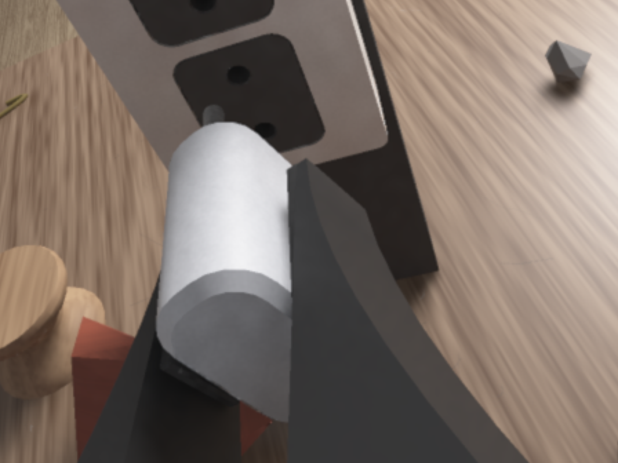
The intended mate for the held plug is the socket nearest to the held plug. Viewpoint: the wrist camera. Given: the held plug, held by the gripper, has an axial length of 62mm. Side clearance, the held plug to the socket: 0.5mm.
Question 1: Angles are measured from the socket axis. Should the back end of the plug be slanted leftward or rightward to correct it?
It should be slanted leftward.

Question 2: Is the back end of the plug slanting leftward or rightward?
It slants rightward.

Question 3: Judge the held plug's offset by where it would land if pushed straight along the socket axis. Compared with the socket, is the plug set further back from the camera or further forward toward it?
Further forward

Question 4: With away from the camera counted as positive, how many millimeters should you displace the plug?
6 mm

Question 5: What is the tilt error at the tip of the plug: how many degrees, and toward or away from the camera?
13° away from the camera

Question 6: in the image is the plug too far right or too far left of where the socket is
too far left

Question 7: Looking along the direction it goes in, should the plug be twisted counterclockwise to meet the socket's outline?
No.

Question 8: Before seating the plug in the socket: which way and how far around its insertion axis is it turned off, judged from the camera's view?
counterclockwise 22°

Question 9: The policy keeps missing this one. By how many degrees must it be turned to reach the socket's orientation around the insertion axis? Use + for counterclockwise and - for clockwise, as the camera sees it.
-22°
